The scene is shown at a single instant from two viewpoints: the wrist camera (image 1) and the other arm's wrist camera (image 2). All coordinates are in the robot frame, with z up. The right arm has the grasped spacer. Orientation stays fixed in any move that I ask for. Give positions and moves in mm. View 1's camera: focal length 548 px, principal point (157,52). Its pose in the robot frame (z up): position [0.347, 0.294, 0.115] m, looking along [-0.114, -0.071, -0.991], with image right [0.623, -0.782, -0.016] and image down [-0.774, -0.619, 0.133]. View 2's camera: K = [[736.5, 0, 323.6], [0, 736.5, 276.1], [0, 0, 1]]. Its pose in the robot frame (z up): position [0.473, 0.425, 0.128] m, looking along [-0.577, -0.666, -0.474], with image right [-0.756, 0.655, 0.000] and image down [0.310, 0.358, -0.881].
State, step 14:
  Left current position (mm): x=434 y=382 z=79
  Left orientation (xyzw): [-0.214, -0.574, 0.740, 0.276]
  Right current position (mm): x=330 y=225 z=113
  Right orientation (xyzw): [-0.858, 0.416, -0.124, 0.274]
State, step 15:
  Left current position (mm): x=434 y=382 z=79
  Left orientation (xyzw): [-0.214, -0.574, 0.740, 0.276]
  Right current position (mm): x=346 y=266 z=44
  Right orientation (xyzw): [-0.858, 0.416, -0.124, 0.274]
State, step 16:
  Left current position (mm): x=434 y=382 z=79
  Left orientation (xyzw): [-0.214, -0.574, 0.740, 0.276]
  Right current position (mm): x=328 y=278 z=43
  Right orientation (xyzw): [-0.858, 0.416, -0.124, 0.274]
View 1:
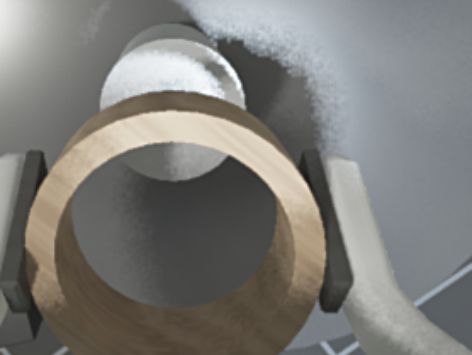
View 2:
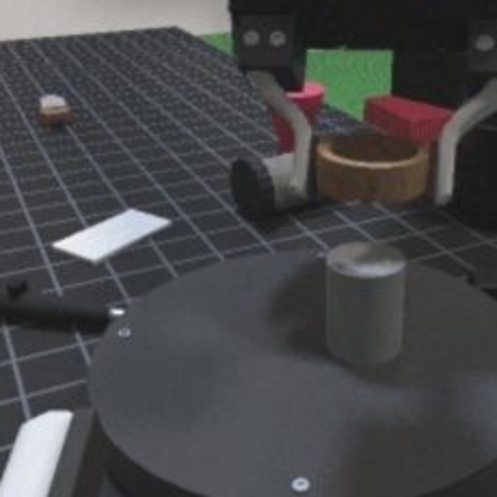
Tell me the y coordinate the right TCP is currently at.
278 mm
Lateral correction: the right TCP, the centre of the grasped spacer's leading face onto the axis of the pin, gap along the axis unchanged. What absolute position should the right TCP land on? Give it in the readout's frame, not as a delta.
x=335 y=283 z=43
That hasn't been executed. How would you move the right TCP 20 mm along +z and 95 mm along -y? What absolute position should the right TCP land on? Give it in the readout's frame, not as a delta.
x=328 y=183 z=63
